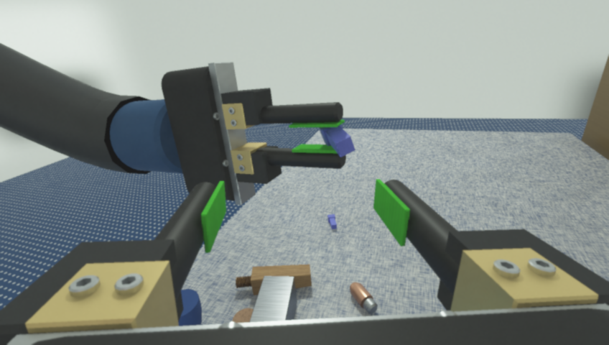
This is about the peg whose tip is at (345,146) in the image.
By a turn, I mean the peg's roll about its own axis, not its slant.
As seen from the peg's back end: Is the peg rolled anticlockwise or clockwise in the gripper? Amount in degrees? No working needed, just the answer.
clockwise, 18°

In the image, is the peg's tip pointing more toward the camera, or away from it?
toward
